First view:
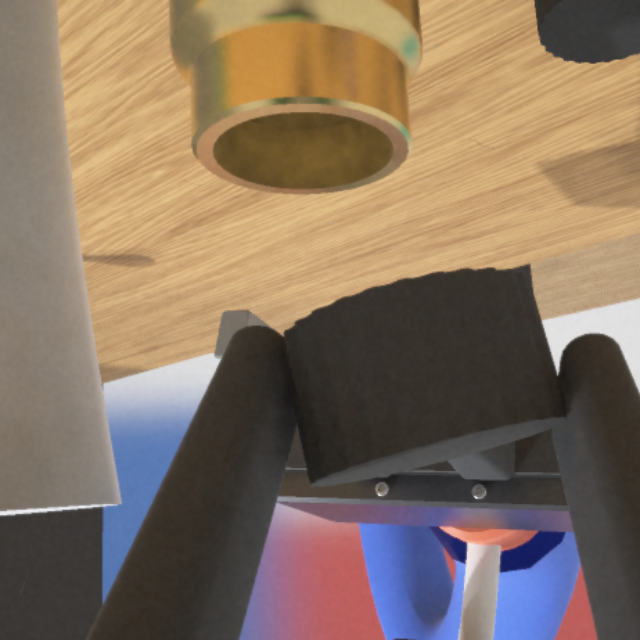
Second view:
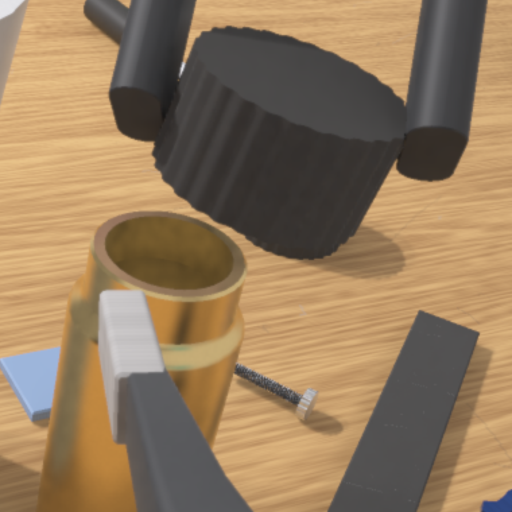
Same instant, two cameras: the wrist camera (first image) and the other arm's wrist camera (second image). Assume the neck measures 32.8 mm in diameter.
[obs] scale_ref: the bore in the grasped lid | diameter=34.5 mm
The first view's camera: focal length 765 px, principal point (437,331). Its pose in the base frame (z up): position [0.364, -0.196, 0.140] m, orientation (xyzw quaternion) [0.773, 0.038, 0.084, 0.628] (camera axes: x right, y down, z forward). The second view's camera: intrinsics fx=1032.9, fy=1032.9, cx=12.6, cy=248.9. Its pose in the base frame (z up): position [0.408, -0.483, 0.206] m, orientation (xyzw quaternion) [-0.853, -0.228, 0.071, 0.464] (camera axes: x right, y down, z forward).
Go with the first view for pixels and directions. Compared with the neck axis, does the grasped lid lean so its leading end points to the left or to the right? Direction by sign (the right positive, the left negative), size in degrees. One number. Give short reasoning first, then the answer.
Leading end at (406,317)
20 mm back along its center line: (438,441)
If it were straight, that would be at (416,445)
The difference has a component of 21.5 px to the right
At about 6.59 px/mm, that's 21.5 / 6.59 = 3.3 mm
Its back end leans asin(3.3 / 20) = 9° that way, so its leading end points to the left
Answer: -9
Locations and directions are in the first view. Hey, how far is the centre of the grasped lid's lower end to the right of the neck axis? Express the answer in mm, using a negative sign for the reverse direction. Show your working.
Leading end at (406,317), neck at (305,154)
Gap along the axis ≈ 24.5 mm
Pushed straight on, it lands at (395,171)
Its miss has a component of 89.4 px to the right
Scale that way ≈ 6.38 px/mm
Offset = 89.4 / 6.38 = 14.0 mm
Answer: +14.0
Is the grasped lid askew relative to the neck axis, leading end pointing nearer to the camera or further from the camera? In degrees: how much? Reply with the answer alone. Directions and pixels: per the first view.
3° further
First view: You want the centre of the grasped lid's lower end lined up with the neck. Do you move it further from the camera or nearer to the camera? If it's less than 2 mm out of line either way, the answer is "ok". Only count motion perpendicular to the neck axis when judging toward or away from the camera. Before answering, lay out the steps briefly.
The first view: leading end at (406,317), neck at (305,154)
The second view: leading end at (254,183), neck at (169,251)
Let g be the gap along the axis, d the offset away from the first view's camera, and s the offset to the right in the first view
s ≈ 14.0 mm
In the first view it looks 25.0 mm out along the axis: 0.91 g + 0.42 d - 0.03 s = 25.0
In the second view it looks 15.4 mm out along the axis: 0.84 g - 0.53 d - 0.08 s = 15.4
Solving: g = 24.4 mm, d = 7.6 mm
Answer: nearer
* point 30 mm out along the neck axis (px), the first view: (315,348)
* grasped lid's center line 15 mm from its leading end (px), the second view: (287,113)
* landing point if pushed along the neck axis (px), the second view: (227,290)
